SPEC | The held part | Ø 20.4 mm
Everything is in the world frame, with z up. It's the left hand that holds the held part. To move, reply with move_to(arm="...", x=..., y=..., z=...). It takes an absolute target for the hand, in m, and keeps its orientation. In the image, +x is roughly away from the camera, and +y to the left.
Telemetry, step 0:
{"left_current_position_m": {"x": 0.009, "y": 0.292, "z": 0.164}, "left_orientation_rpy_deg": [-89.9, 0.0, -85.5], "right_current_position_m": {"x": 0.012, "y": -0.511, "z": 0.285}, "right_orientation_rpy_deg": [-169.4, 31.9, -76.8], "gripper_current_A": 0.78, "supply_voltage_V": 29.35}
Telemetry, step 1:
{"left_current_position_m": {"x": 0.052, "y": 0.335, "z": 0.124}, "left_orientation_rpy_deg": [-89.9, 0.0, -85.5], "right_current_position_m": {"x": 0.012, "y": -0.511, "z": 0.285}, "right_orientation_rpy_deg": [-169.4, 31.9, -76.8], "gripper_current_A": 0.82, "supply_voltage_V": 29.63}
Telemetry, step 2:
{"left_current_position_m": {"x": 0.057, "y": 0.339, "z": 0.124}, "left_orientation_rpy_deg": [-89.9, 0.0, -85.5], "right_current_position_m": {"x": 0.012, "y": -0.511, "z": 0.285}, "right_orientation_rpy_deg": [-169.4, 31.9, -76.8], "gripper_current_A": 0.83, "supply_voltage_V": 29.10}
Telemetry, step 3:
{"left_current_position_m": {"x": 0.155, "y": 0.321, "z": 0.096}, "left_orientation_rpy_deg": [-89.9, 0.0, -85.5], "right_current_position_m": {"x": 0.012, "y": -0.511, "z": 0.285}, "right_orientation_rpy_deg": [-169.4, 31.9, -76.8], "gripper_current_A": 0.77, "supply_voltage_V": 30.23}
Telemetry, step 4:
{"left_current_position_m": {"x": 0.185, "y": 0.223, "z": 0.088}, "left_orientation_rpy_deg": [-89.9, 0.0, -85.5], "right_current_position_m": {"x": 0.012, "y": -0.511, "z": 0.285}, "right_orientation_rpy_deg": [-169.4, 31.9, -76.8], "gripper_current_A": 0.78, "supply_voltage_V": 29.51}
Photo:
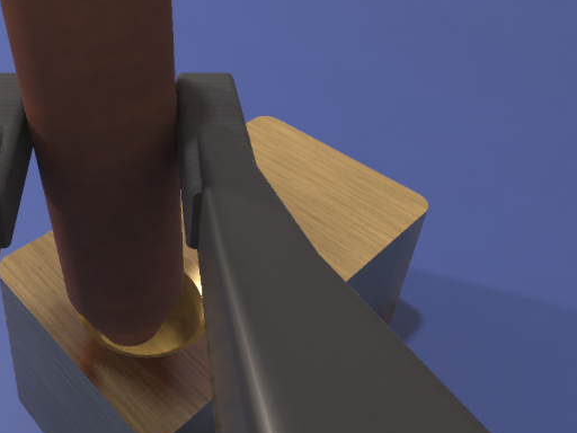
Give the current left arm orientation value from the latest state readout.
[-89.9, 0.0, -85.5]
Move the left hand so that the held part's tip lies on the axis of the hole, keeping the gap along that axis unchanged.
move_to(arm="left", x=0.191, y=0.221, z=0.088)
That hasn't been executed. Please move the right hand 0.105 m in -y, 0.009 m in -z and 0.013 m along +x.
move_to(arm="right", x=0.025, y=-0.616, z=0.276)
